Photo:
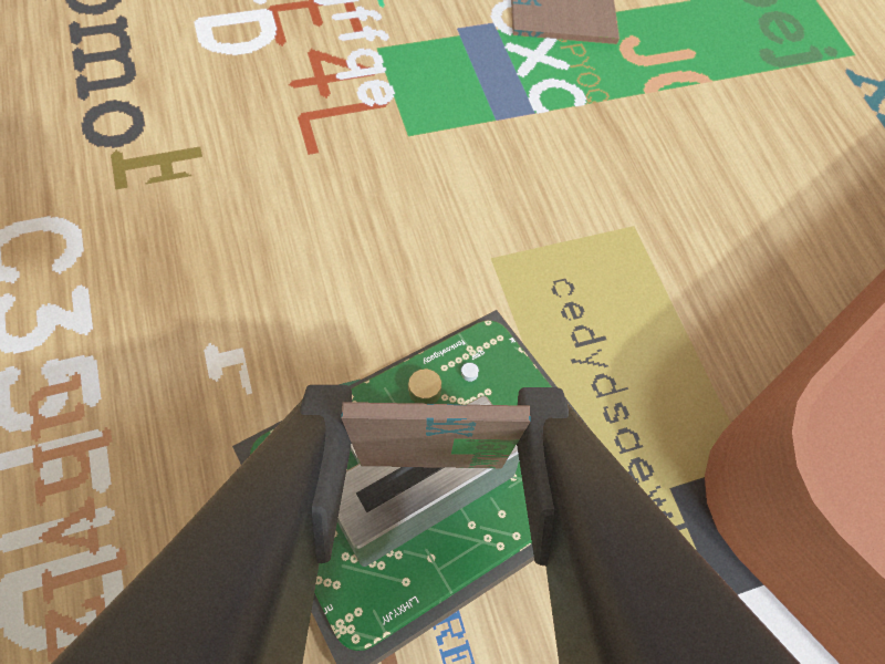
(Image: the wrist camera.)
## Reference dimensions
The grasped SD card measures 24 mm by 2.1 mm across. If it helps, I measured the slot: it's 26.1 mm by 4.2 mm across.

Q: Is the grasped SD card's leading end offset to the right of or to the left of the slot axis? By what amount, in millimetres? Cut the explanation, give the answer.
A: 1.3 mm right
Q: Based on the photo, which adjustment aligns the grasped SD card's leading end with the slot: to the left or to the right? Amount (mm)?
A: 1.3 mm left
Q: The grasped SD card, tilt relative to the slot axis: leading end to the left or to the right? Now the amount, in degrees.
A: 1° left
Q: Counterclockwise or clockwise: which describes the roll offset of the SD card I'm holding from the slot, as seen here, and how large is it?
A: Clockwise, 32°.
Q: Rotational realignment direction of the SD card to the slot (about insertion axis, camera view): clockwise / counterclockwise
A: counterclockwise
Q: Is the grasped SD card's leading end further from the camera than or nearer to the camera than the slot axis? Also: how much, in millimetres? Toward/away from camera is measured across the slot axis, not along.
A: 2.1 mm nearer
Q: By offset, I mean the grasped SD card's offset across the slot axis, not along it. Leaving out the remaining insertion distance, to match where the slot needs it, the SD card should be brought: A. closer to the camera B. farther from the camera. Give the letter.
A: B
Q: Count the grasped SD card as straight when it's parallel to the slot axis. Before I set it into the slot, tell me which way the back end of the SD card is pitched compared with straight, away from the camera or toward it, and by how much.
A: Toward the camera by 10°
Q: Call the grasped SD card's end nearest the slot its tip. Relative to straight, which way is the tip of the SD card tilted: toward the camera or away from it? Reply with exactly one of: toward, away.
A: away
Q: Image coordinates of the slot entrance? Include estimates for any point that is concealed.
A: (424, 466)
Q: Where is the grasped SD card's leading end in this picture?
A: (431, 461)
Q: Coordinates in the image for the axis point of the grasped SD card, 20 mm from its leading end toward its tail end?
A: (434, 433)
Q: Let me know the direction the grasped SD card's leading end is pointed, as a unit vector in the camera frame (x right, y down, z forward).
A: [-0.03, 0.38, 0.93]
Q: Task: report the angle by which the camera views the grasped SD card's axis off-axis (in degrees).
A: 11
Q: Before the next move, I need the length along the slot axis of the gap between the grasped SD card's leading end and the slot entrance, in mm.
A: 7.9
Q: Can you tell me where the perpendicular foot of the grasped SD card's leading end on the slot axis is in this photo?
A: (424, 450)
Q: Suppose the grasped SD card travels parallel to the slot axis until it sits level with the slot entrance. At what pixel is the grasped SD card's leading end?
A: (431, 477)
